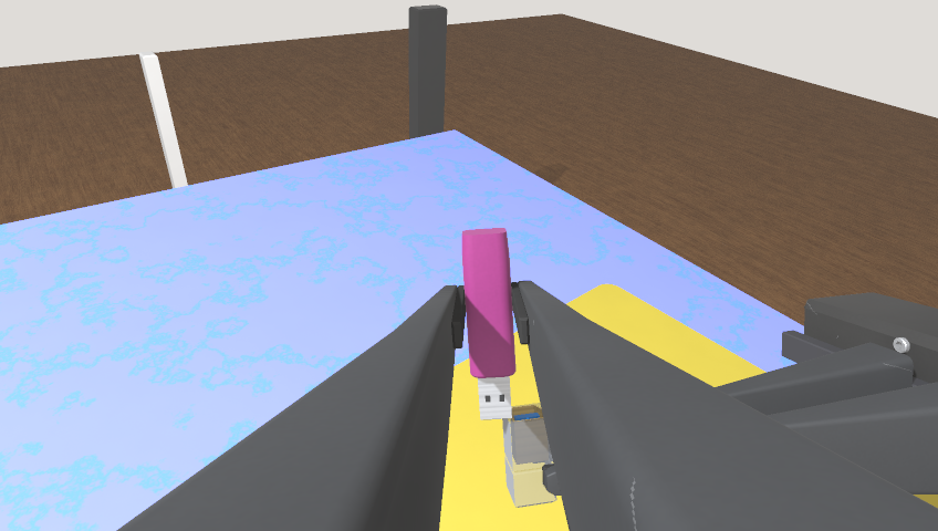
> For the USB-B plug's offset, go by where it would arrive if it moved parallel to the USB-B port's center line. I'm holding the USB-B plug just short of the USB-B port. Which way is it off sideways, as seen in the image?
Left.

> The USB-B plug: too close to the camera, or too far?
Too close

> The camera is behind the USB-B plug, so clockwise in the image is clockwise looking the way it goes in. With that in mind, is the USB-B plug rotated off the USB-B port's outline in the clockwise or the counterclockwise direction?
It's rotated off in the clockwise direction.

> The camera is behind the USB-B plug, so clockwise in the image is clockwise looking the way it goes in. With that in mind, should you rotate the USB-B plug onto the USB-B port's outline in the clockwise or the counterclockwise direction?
Rotate it in the counterclockwise direction.
